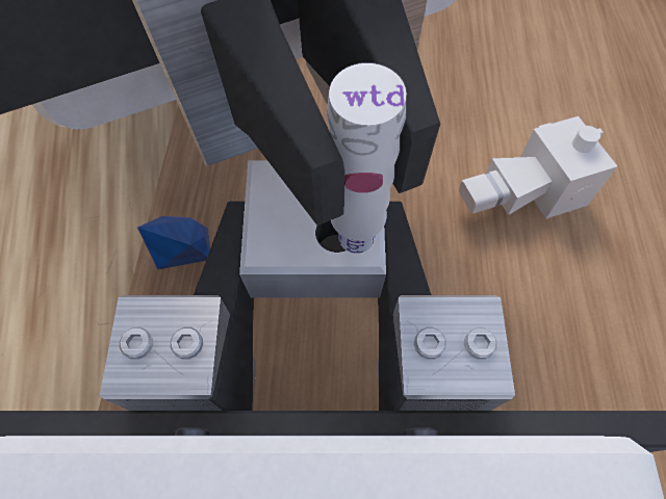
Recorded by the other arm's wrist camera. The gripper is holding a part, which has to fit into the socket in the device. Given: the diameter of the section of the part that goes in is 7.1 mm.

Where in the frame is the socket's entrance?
x=336, y=232
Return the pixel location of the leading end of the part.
x=356, y=237
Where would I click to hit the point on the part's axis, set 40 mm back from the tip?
x=366, y=107
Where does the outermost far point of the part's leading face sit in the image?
x=357, y=221
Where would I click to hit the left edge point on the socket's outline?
x=316, y=231
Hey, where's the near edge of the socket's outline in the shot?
x=335, y=251
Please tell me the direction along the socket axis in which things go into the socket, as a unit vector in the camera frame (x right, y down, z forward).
[0.00, 0.39, 0.92]
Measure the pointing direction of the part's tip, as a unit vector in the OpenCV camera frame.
[0.01, 0.39, 0.92]
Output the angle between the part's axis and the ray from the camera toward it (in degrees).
24 degrees
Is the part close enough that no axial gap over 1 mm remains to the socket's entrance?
yes
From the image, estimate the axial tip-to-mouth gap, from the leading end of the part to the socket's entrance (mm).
0.4 mm
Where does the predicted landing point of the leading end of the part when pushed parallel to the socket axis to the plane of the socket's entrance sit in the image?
x=356, y=238
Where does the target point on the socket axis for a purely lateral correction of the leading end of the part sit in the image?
x=336, y=231
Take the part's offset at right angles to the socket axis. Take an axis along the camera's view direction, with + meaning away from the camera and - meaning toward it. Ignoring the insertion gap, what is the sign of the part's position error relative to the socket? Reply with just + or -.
-
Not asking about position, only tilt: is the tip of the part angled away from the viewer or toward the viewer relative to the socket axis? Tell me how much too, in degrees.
0 degrees
